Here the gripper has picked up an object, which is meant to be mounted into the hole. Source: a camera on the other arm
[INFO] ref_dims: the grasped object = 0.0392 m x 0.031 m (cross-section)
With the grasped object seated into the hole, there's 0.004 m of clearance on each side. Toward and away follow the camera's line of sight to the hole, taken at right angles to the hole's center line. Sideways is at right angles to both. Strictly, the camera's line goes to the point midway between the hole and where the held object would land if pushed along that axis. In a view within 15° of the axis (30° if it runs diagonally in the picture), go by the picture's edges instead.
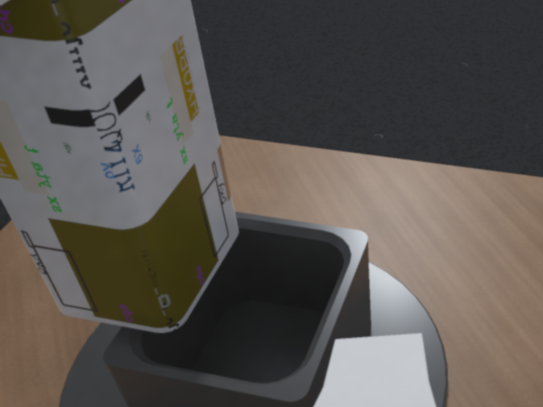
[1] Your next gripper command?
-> Move the object 19.0 mm right and 14.1 mm towards the camera. Then guide it straight in.
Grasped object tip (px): [154, 265]
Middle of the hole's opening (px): [247, 291]
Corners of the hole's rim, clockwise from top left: [213, 218], [351, 239], [290, 384], [123, 351]
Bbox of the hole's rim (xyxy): [123, 218, 351, 384]
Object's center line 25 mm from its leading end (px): [124, 180]
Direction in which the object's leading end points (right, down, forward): [0.00, 0.71, 0.70]
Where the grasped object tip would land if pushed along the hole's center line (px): [157, 275]
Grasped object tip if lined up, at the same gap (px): [244, 281]
